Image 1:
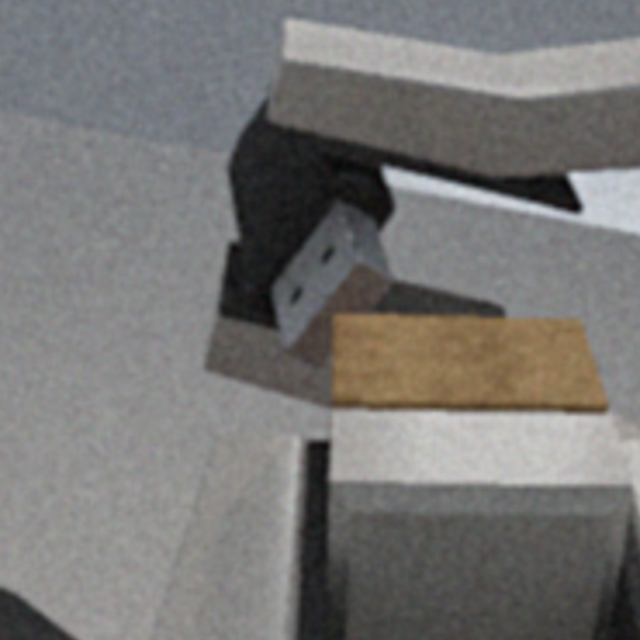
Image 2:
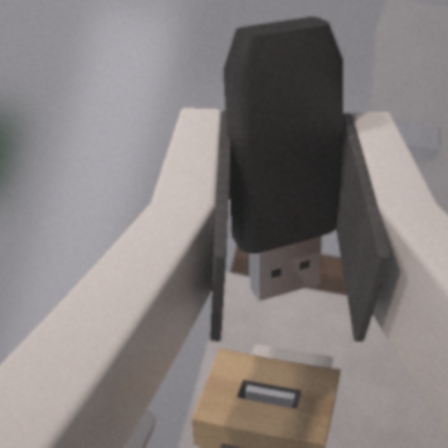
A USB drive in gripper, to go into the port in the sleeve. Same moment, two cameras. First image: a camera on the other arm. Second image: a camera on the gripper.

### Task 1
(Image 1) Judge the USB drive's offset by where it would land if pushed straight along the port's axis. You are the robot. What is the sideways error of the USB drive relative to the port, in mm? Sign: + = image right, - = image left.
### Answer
-8.6 mm
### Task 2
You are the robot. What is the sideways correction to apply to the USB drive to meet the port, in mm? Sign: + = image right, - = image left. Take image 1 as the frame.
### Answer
+8.6 mm
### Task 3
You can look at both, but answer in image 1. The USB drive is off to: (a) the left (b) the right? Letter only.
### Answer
a
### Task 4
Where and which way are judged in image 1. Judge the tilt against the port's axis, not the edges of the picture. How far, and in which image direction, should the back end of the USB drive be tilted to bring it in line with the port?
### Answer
8° to the right
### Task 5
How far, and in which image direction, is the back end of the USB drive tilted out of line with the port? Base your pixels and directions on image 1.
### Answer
8° to the left
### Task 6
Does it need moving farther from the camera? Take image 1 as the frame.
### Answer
Yes.
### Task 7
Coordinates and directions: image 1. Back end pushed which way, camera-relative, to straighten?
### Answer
Away from the camera.
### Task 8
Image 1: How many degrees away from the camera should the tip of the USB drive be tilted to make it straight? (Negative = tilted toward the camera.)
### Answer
-5°
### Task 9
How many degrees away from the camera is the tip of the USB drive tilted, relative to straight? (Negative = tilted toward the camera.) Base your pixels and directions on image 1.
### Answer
5°
